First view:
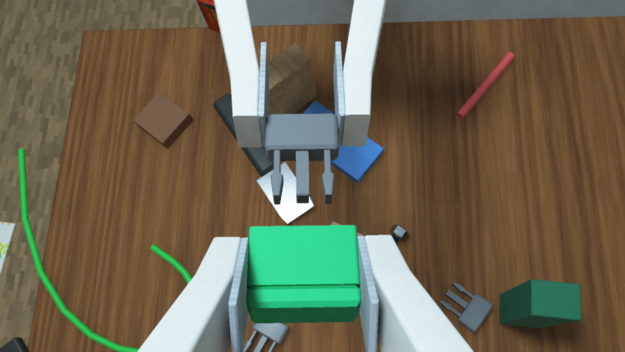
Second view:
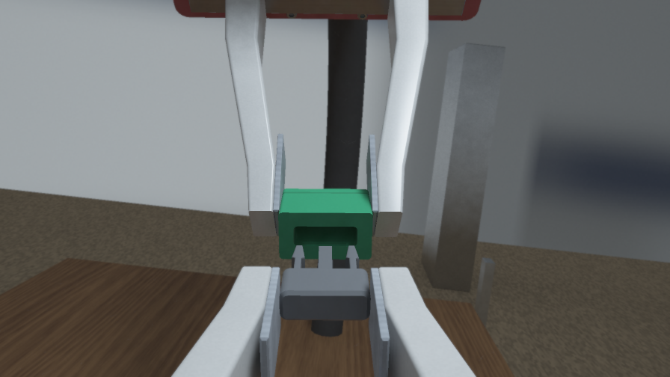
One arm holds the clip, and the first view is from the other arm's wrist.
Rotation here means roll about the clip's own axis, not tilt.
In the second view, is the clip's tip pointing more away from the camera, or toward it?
away
